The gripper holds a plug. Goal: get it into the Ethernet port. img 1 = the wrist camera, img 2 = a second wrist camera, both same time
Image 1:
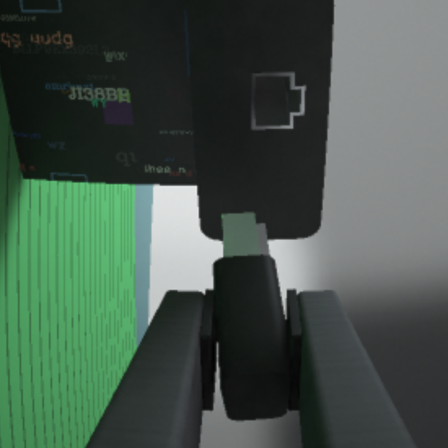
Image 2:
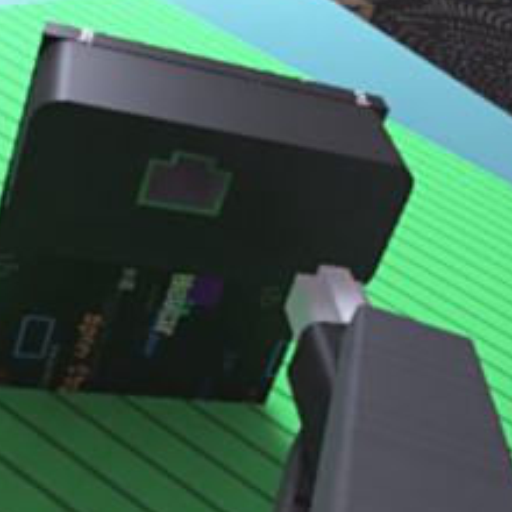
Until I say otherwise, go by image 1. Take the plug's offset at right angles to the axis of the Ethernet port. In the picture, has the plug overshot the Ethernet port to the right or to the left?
It has overshot to the left.
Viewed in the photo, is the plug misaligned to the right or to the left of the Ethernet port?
Left
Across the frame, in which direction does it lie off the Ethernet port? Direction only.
left
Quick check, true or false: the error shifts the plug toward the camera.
False
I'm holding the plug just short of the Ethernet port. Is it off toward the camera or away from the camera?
It's off away from the camera.
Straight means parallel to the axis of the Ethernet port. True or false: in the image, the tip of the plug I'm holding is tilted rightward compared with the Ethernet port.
False
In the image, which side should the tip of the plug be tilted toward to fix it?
Right
